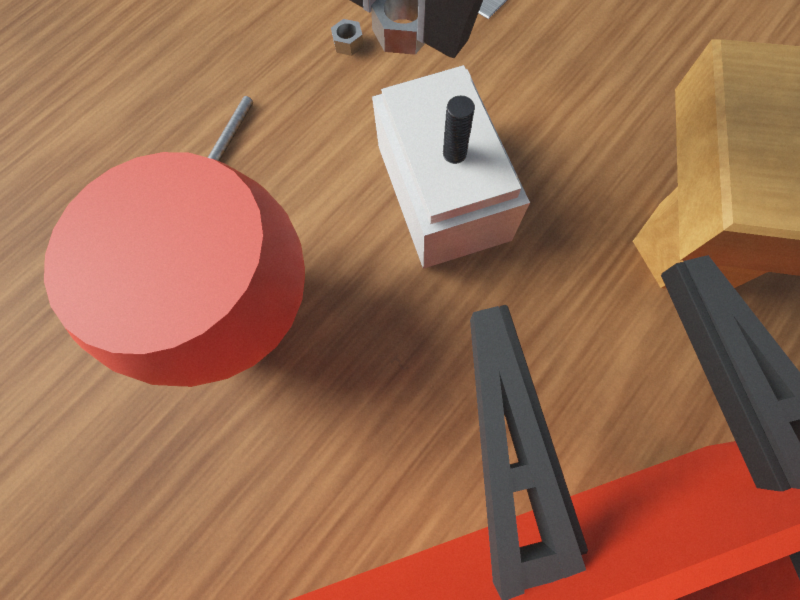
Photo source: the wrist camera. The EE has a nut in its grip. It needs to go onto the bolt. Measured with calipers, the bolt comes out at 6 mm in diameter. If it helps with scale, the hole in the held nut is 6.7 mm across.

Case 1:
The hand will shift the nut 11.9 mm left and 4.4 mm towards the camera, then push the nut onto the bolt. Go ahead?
No. That move goes the wrong way. Swing the nut's upper end 3° left, pivoting on its bottom. Shift the nut 11.9 mm right and 4.4 mm towards the camera. Then push it straight on.
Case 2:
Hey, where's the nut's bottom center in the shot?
(402, 33)
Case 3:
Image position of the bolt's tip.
(460, 105)
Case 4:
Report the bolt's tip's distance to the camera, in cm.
10.0 cm
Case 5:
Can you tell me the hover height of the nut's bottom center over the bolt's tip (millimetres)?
13.0
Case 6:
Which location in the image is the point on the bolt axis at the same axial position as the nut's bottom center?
(467, 53)
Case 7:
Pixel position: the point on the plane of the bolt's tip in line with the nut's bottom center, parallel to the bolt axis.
(404, 87)
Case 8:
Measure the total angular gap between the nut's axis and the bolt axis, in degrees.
3
